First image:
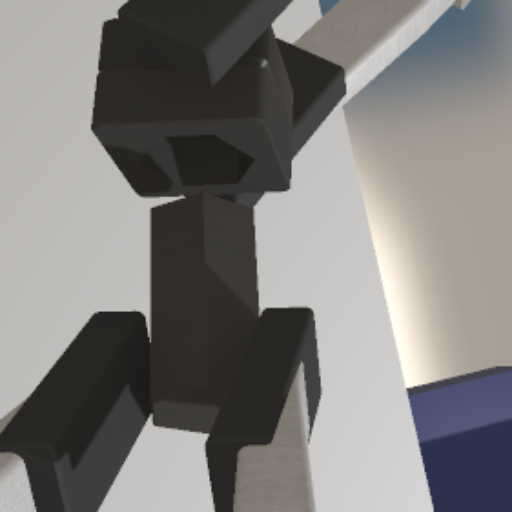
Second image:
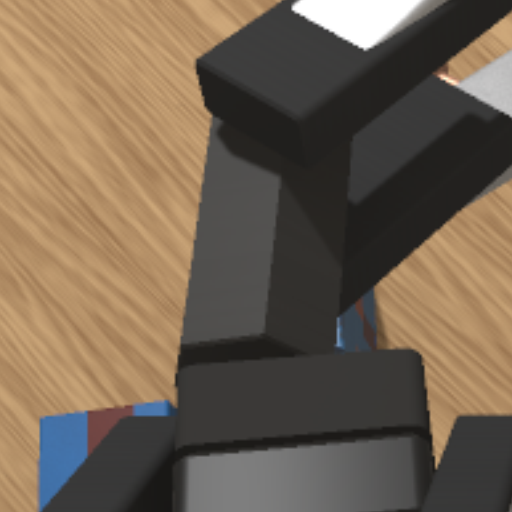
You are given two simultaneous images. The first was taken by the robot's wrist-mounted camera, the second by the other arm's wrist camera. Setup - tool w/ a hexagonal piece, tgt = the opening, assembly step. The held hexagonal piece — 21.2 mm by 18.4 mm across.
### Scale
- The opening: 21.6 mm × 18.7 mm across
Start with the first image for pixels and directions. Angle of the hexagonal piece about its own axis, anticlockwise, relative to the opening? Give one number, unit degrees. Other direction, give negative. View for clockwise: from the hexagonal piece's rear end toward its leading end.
16

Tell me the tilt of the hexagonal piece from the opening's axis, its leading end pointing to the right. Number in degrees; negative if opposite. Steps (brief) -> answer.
Leading end at (202, 222)
30 mm back along its center line: (206, 364)
If it were straight, that would be at (193, 372)
The difference has a component of 12.2 px to the right
At about 5.85 px/mm, that's 12.2 / 5.85 = 2.1 mm
Its rear end leans asin(2.1 / 30) = 4° that way, so its leading end points to the left
=> -4

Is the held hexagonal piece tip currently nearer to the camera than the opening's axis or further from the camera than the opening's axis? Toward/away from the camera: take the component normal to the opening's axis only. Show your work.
The first image: leading end at (202, 222), opening at (197, 161)
The second image: leading end at (253, 379), opening at (316, 429)
Let g be the gap along the axis, d the offset away from the first image's camera, and s the offset to the right in the first image
s ≈ 1.7 mm
In the first image it looks 11.4 mm out along the axis: 0.88 g + 0.48 d = 11.4
In the second image it looks -7.5 mm across the axis (right is positive): -0.92 d - 0.38 s = -7.5
Solving: g = 8.9 mm, d = 7.4 mm
=> further

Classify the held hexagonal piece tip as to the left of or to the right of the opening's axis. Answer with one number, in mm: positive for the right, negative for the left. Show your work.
Leading end at (202, 222), opening at (197, 161)
Gap along the axis ≈ 8.9 mm
Pushed straight in, it lands at (205, 181)
Its miss has a component of 9.3 px to the right
Scale that way ≈ 5.49 px/mm
Offset = 9.3 / 5.49 = 1.7 mm
=> 1.7

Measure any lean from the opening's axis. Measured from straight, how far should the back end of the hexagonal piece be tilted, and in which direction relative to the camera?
8°, away from the camera

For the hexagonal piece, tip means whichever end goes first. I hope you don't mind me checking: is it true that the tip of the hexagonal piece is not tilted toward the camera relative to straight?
Yes

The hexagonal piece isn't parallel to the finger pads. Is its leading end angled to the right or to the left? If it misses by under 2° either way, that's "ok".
left
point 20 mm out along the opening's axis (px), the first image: (190, 259)
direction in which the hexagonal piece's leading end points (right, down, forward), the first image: [-0.16, -0.87, 0.47]
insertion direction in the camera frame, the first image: [-0.06, -0.92, 0.38]
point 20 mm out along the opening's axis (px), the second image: (313, 304)
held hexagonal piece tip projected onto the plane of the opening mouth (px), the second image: (253, 437)
